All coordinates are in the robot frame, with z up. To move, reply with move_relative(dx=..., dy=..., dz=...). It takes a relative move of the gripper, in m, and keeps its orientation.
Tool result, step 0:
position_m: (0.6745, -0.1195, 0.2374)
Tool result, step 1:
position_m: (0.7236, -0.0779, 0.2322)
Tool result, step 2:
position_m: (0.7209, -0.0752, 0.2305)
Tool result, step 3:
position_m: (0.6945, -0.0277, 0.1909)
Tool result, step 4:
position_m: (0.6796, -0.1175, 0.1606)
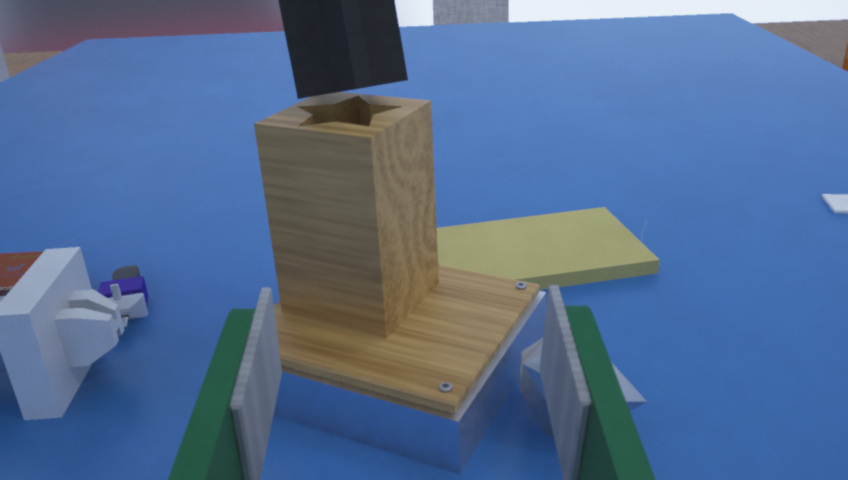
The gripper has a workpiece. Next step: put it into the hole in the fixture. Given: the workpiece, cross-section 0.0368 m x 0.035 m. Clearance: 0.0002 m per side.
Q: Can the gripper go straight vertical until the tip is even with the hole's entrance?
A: move_relative(dx=0.0000, dy=0.0000, dz=-0.0057)
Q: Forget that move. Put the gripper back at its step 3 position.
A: move_relative(dx=0.0149, dy=0.0898, dz=0.0303)
